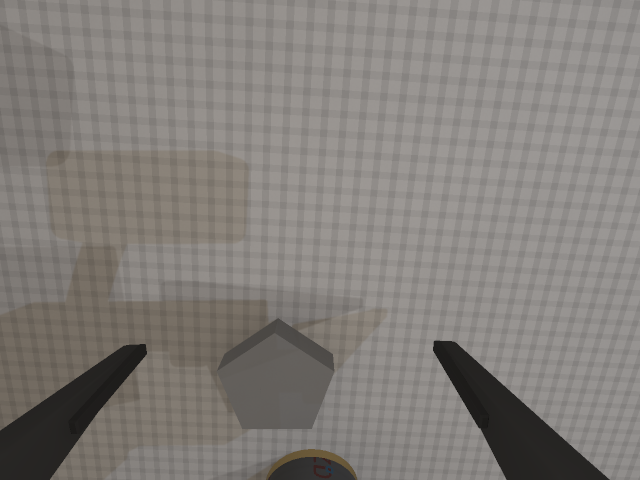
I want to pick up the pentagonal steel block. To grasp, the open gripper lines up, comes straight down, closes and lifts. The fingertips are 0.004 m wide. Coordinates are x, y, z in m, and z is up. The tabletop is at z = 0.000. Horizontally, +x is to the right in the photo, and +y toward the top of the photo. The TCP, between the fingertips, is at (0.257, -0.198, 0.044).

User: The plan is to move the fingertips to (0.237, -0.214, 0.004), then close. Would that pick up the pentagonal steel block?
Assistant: No.

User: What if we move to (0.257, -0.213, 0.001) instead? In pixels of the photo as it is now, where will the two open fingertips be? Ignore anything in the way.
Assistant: (192, 327) and (401, 325)

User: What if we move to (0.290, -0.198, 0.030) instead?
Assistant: (246, 329) and (503, 326)

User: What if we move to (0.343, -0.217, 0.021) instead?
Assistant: (375, 357) and (608, 355)

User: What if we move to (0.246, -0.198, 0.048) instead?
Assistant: (109, 356) and (407, 353)
